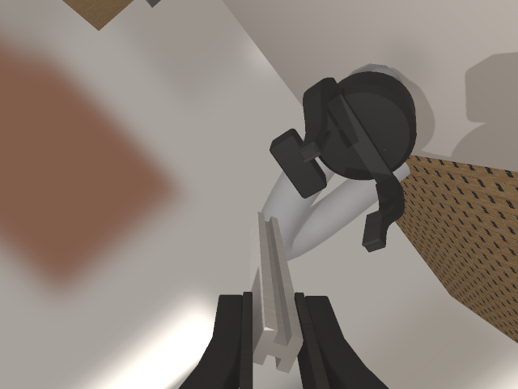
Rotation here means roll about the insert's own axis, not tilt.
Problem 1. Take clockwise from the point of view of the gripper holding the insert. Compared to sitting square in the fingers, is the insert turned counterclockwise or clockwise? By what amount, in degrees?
Clockwise, 19°
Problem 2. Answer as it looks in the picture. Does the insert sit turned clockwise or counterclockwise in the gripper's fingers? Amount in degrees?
Clockwise, 19°
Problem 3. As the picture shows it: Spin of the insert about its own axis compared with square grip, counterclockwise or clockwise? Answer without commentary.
Clockwise
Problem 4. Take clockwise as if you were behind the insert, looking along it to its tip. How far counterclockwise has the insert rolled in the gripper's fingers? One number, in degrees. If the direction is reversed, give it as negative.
-19
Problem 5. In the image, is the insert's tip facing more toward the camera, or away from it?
Away
